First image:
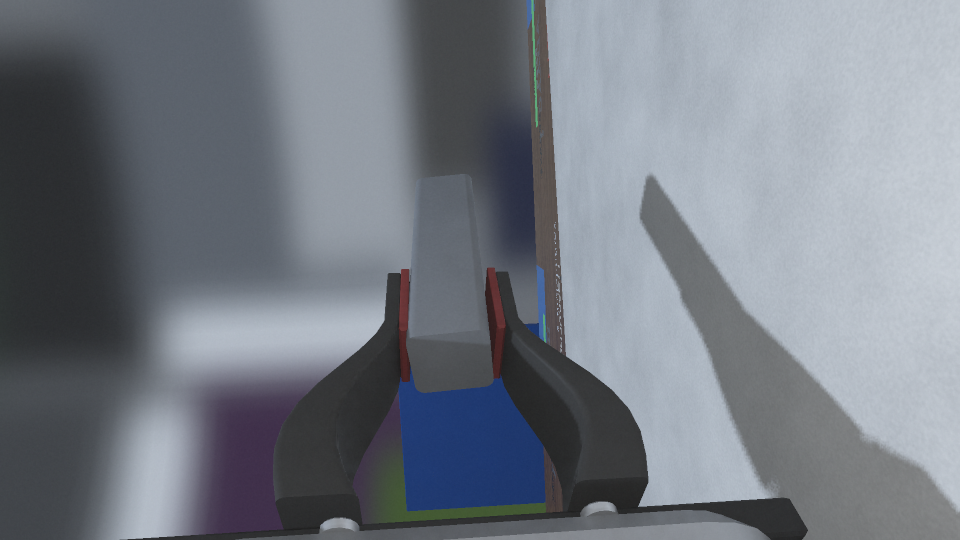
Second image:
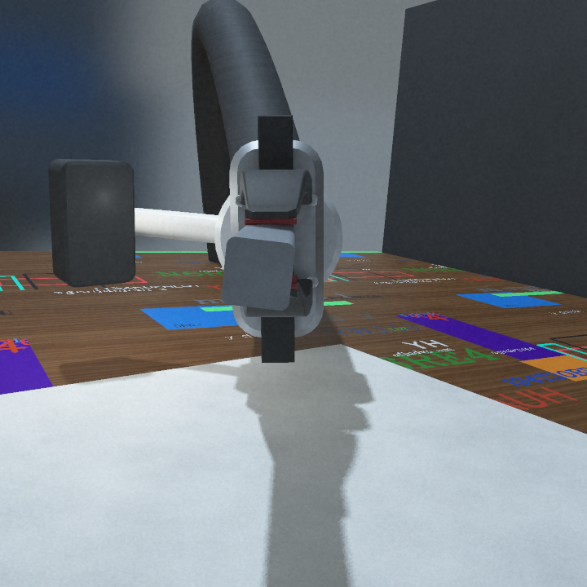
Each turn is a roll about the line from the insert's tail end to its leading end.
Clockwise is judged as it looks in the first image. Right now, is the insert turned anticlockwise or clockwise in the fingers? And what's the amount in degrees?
Anticlockwise, 7 degrees

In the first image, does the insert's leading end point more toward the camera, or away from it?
Away
